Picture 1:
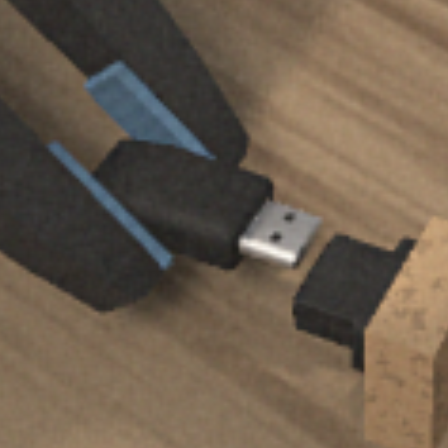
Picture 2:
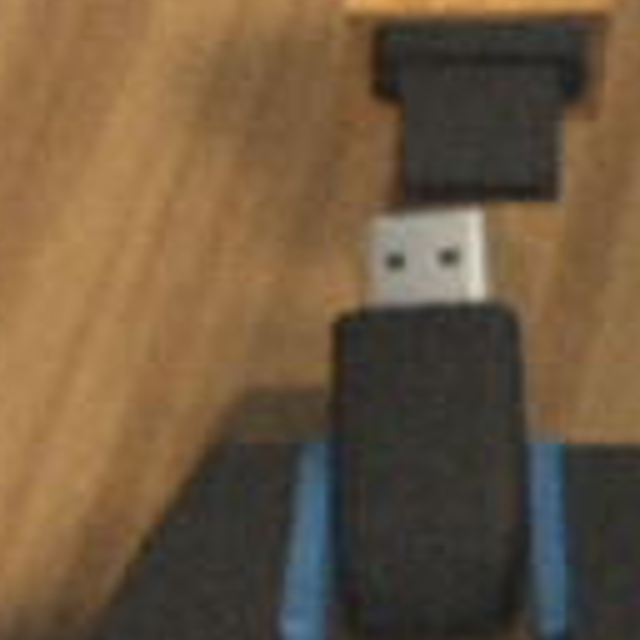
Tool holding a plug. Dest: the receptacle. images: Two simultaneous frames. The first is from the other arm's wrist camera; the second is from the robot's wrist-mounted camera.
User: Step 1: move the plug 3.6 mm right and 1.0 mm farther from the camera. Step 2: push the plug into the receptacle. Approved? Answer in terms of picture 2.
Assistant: No. Swing the plug's back end 2° farther from the camera, pivoting on its tip. Twist it 5° clockwise, as seen from its back end. Then make that move, and slide it straight in.
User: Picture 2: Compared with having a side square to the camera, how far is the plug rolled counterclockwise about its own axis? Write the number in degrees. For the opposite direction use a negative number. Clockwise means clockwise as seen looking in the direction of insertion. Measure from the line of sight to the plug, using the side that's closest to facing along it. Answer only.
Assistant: 6
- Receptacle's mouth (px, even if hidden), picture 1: (314, 279)
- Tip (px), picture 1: (309, 244)
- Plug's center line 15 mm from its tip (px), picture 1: (189, 203)
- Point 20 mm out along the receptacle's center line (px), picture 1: (156, 224)
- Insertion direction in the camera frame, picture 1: [0.92, 0.29, -0.26]
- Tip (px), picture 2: (424, 218)
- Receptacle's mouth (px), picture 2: (478, 191)
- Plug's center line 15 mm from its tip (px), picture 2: (428, 447)
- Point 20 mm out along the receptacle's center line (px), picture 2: (479, 499)
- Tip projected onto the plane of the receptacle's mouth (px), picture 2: (424, 185)
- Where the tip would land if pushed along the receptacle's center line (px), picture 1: (327, 251)
